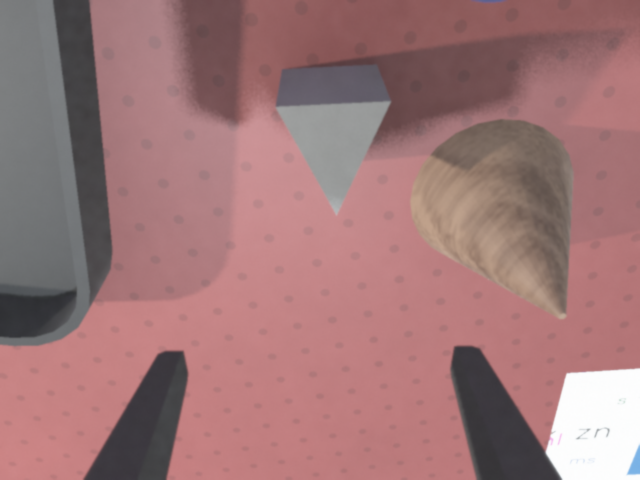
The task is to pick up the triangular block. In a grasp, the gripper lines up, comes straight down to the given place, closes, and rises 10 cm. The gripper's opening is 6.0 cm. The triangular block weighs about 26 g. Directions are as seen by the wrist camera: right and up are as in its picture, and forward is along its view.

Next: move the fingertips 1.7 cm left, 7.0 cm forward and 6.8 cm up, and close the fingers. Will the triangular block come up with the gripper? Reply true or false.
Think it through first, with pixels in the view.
Open fingertips: (188, 128) and (355, 125)
Their height above the table: 1.8 cm
Way in: a finger hits the triangular block at (371, 142).
Answer: false

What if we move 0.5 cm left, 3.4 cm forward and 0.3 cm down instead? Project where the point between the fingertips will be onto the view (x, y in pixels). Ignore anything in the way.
(302, 344)

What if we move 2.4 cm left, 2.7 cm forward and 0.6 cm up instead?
(233, 315)

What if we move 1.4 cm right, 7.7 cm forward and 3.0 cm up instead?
(357, 232)
